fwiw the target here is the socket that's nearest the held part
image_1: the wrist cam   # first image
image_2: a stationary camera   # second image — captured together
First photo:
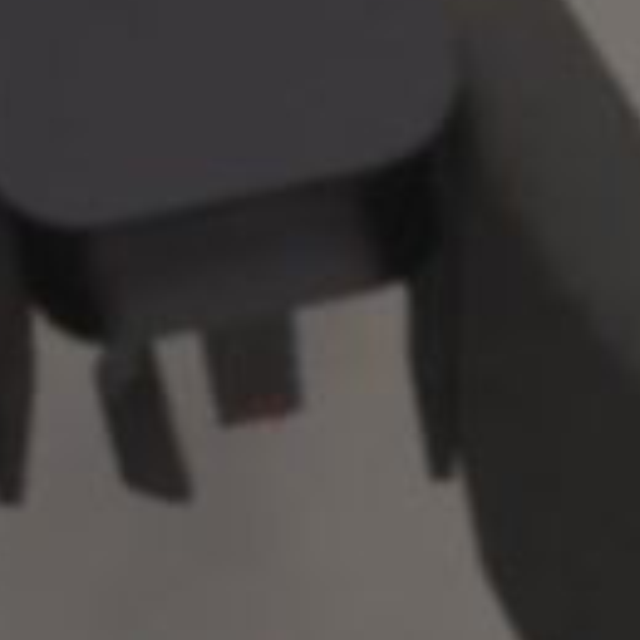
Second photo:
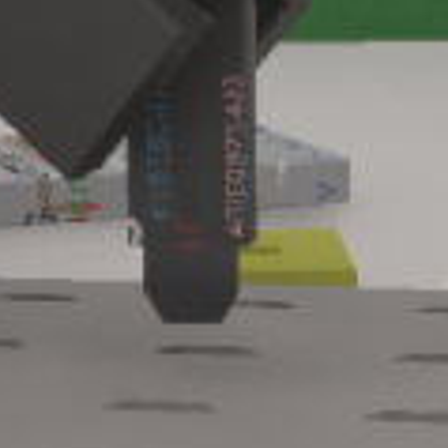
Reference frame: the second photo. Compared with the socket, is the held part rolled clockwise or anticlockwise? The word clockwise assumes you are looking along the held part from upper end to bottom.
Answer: Clockwise

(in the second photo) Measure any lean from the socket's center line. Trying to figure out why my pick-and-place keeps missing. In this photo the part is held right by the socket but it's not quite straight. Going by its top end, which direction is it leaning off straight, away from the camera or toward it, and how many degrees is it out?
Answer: Away from the camera, 3°

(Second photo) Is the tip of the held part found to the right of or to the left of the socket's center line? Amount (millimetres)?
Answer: 1.6 mm left

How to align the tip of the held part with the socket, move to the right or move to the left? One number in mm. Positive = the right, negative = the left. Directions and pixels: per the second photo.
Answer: 1.6

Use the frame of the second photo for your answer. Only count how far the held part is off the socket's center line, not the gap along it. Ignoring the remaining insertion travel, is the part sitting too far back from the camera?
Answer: No.

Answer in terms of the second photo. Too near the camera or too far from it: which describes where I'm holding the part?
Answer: Too near the camera.
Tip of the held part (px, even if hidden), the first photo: (245, 362)
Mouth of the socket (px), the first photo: (139, 417)
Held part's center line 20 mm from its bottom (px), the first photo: (227, 239)
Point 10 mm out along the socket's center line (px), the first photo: (131, 357)
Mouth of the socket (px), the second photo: (207, 350)
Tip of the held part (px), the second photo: (194, 322)
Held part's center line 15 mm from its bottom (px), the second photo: (191, 192)
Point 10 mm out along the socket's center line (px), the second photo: (208, 268)
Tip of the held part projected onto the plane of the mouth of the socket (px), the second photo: (194, 363)
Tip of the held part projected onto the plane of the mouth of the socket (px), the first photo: (246, 391)

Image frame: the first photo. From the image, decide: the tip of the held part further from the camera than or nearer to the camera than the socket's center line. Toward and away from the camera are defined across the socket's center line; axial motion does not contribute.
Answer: Further

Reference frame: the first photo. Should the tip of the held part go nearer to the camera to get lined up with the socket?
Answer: Yes

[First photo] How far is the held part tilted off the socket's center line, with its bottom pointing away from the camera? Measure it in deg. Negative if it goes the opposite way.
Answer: 2

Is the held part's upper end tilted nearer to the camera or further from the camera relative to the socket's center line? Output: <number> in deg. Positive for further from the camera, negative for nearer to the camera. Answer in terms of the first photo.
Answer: -2
